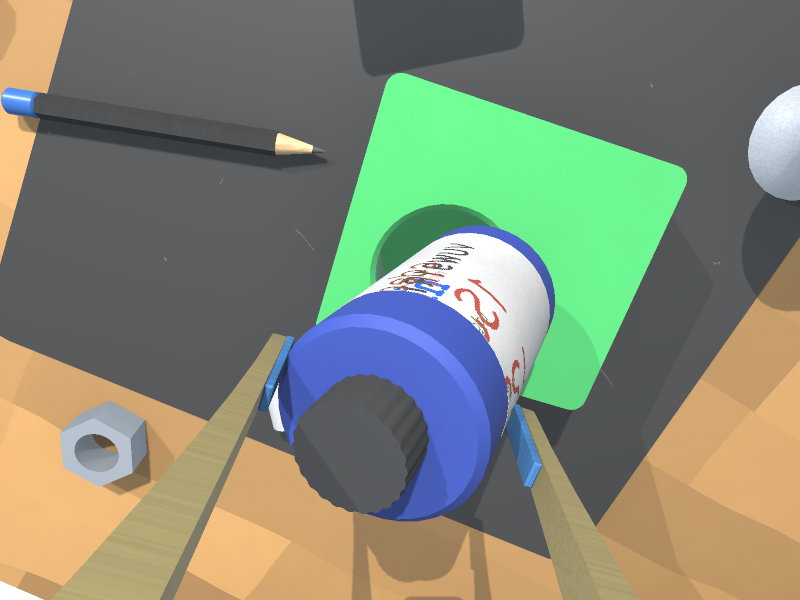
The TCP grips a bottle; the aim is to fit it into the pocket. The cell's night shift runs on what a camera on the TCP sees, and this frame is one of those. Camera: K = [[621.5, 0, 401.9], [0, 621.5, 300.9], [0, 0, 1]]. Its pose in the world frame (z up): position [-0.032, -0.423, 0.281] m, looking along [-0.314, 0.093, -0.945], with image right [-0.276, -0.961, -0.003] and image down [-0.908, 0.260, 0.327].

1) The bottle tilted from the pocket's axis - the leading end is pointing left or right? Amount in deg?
Right, 20 deg
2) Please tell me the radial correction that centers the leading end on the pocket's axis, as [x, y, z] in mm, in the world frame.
[2.4, 11.2, 0.0]
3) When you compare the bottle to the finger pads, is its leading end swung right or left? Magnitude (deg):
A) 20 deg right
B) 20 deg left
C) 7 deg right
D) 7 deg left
A
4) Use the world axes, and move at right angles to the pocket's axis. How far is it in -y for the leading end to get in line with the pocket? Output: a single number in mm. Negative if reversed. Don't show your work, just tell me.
-11
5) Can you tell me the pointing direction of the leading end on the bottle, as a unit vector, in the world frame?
[-0.09, -0.35, -0.93]
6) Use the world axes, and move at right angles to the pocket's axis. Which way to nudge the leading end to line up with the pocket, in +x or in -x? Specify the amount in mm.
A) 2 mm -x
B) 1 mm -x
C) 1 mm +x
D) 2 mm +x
D
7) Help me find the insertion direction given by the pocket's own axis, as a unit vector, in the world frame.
[0.00, 0.00, -1.00]
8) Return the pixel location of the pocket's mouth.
(443, 277)
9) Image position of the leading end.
(482, 295)
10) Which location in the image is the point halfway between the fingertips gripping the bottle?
(402, 381)
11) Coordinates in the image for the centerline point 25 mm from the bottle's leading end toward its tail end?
(460, 321)
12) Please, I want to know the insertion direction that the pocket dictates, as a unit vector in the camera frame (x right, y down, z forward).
[0.00, -0.33, 0.94]
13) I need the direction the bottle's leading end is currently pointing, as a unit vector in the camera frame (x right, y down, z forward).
[0.36, -0.31, 0.88]
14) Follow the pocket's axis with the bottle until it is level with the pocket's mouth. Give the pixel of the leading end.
(474, 275)
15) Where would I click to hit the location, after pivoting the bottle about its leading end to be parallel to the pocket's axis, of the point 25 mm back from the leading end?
(492, 323)
